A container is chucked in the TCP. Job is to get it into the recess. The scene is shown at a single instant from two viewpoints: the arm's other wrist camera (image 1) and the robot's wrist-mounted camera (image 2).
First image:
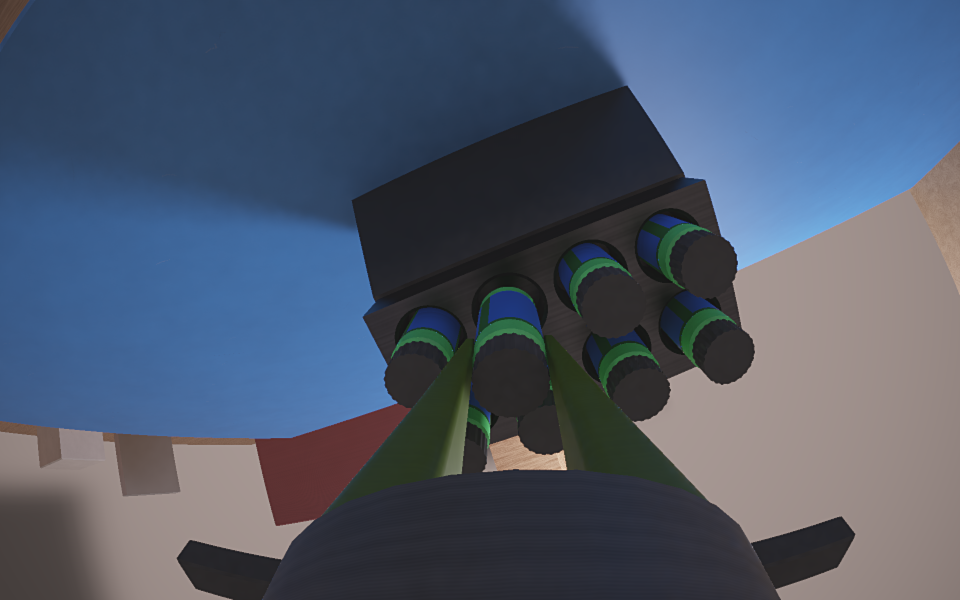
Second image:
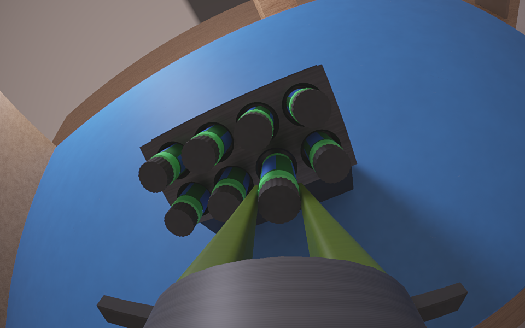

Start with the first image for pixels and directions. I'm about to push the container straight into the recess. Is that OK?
Yes. It's lined up and straight, so slide it straight in.
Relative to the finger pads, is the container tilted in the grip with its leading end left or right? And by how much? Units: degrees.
0°
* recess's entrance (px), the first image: (509, 310)
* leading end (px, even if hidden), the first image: (507, 313)
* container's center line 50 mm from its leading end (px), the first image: (510, 363)
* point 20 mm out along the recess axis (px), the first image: (510, 326)
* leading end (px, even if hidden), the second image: (277, 167)
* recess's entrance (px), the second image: (276, 168)
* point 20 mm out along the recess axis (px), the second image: (276, 176)
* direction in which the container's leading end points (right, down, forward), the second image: [0.04, -0.29, 0.96]
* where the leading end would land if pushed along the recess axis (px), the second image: (277, 167)
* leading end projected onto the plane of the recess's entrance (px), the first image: (507, 311)
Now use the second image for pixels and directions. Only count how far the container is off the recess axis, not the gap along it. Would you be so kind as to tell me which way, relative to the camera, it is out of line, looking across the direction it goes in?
Toward the camera
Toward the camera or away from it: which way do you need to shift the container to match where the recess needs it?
Away
